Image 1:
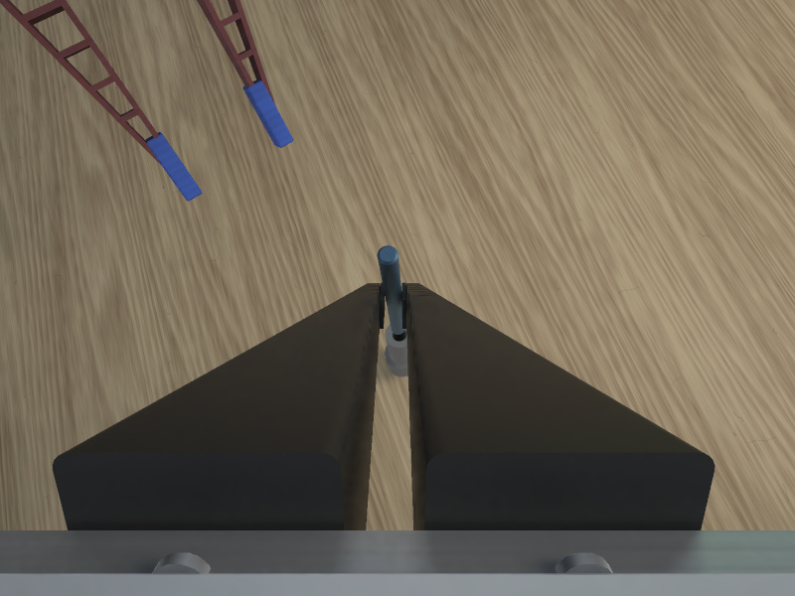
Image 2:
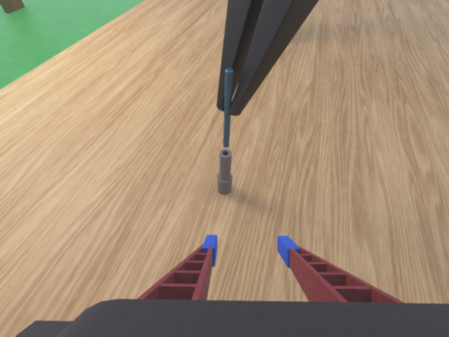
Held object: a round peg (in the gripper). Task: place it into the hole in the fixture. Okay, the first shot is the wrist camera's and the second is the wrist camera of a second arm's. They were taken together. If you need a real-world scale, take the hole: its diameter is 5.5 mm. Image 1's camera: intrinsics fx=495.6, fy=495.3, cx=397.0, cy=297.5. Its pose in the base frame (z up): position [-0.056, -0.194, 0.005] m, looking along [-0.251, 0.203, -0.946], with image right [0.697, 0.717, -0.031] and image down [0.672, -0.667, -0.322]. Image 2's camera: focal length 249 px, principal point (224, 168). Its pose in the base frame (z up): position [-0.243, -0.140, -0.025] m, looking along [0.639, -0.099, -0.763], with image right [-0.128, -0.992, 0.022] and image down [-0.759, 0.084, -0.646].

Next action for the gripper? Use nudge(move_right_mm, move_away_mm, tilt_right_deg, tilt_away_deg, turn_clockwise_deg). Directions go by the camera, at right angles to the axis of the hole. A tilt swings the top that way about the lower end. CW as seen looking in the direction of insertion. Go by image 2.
nudge(-0.1, 0.1, 0, 0, 0)
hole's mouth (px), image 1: (399, 334)
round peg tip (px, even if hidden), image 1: (398, 328)
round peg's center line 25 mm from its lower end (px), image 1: (395, 308)
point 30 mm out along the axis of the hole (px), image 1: (396, 311)
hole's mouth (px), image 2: (225, 153)
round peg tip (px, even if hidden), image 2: (226, 145)
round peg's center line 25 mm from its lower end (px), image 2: (227, 122)
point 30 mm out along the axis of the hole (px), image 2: (226, 126)
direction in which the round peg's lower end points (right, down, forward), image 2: [-0.03, 0.64, 0.77]
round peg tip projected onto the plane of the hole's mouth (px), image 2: (225, 153)
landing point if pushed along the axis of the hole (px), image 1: (398, 334)
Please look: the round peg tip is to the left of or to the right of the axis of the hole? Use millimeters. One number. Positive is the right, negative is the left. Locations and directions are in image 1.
-0.1
